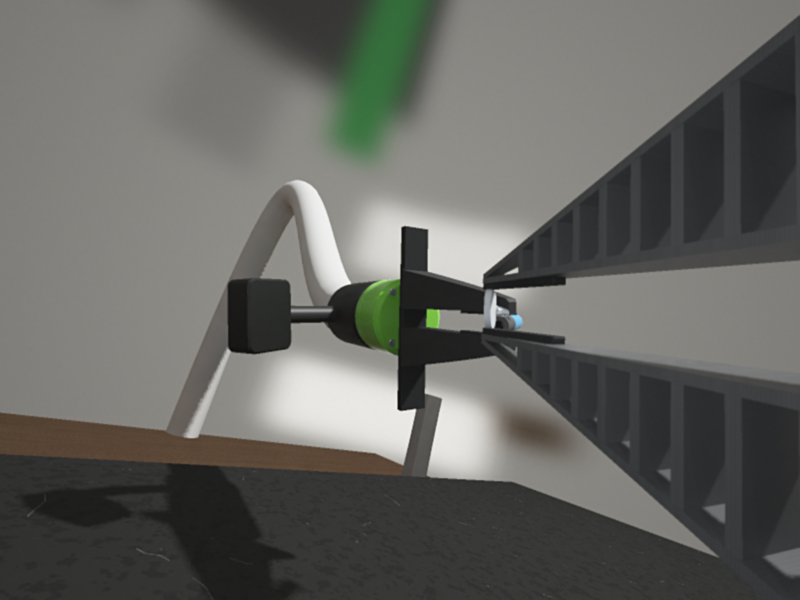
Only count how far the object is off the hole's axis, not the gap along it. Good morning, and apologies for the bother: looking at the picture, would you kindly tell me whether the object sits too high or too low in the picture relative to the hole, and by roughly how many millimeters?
Too high, by 5.9 mm
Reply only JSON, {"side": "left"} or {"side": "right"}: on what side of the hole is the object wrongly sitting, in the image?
{"side": "right"}
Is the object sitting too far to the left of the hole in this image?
No
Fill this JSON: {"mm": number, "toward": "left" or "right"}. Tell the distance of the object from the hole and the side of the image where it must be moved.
{"mm": 3.0, "toward": "left"}
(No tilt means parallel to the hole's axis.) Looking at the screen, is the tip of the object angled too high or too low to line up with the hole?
Too low
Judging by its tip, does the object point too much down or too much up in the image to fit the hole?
down
